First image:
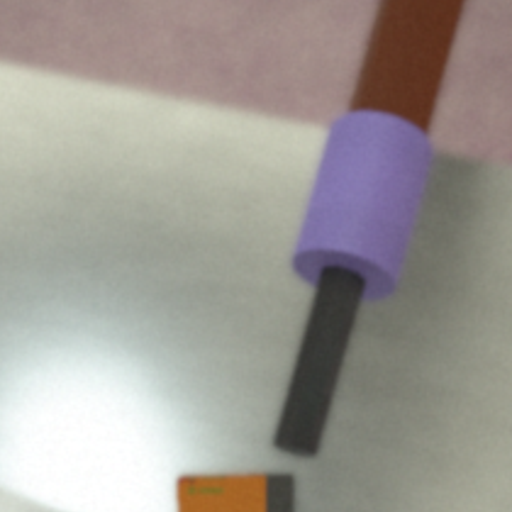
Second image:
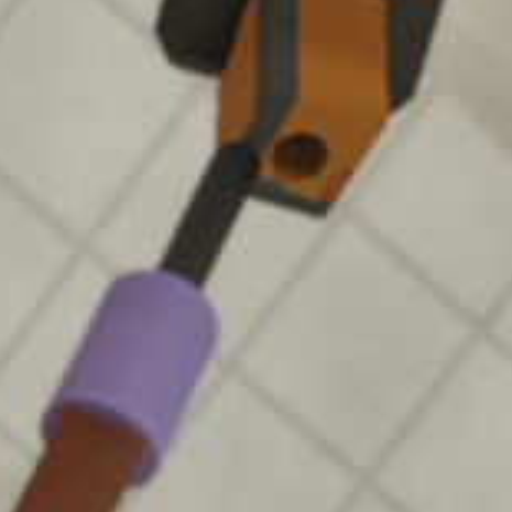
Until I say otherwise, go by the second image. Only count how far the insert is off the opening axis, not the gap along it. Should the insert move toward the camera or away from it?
away

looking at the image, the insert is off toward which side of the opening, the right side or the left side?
the left side

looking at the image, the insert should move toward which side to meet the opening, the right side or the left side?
the right side

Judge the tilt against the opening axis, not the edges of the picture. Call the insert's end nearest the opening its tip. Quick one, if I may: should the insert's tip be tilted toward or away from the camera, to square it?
Away

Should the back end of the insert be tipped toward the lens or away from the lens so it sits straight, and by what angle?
Toward the lens, 3°

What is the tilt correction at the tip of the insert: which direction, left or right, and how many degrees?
Left, 20°
